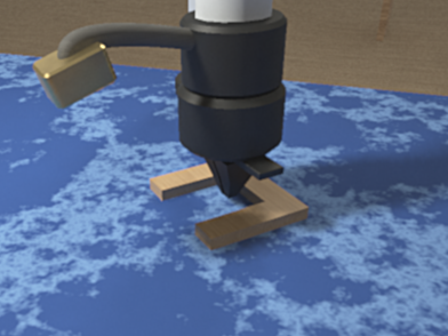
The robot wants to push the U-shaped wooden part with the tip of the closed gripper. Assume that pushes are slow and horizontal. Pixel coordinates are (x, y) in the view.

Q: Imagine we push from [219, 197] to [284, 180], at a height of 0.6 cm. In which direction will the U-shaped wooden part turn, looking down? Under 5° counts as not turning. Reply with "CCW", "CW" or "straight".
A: straight
